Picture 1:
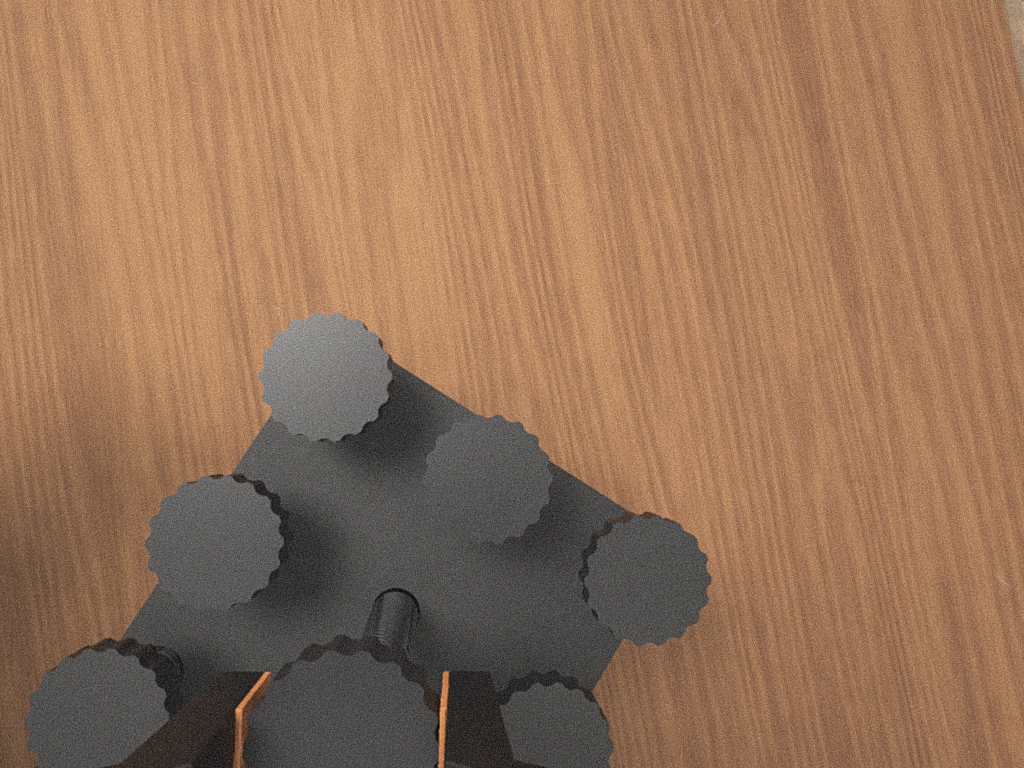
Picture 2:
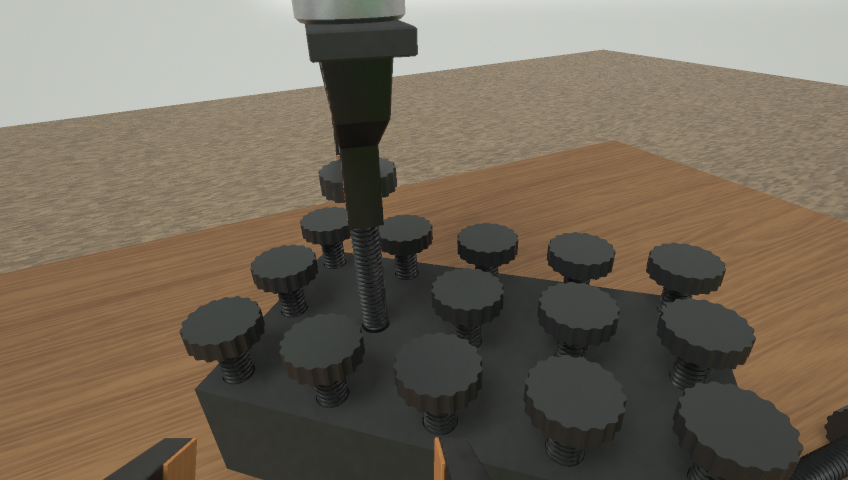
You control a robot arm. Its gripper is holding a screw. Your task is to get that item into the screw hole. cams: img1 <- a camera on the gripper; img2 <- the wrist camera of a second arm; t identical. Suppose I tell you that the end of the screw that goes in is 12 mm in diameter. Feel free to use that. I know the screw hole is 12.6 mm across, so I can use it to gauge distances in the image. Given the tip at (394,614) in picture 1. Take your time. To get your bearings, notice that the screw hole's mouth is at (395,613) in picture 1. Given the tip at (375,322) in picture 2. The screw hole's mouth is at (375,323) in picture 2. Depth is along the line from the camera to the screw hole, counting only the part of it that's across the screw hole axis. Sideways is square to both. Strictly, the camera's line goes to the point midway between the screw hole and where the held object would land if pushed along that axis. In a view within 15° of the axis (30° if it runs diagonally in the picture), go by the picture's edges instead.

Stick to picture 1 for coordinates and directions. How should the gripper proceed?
It's lined up and straight, so guide it straight in.
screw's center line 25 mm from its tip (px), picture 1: (382,645)
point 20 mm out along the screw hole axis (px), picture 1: (386,636)
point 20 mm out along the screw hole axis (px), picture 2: (371,288)
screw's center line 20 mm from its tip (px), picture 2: (371,286)
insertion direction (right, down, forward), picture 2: [0.04, 0.87, 0.50]
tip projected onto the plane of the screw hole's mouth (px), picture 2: (376,324)
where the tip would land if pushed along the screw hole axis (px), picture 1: (395,613)
